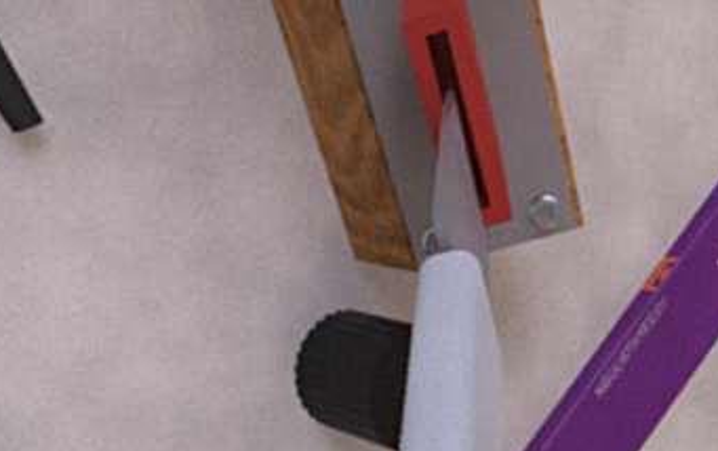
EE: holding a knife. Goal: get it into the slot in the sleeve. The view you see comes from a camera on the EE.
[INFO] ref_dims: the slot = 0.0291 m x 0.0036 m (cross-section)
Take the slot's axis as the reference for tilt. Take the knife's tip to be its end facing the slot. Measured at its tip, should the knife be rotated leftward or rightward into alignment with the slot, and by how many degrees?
Leftward, 3°

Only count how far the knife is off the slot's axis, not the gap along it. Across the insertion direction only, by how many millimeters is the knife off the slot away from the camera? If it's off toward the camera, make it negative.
+6.6 mm

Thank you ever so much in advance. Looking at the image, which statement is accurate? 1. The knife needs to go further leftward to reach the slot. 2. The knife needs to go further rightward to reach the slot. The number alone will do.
1

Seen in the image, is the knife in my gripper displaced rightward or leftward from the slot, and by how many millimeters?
Rightward, 0.9 mm

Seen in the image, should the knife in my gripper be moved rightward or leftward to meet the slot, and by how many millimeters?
Leftward, 0.9 mm

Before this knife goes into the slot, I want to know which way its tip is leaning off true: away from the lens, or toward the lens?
Toward the lens

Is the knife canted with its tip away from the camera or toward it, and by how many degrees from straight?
Tip toward the camera, 4°

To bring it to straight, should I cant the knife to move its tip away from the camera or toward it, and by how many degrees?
Tip away from the camera, 4°

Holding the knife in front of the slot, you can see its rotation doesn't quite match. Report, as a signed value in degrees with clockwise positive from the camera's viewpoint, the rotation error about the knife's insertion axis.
+2 degrees

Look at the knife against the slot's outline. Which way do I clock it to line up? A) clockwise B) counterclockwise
B

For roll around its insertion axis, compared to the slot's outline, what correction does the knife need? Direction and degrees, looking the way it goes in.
Counterclockwise 2°
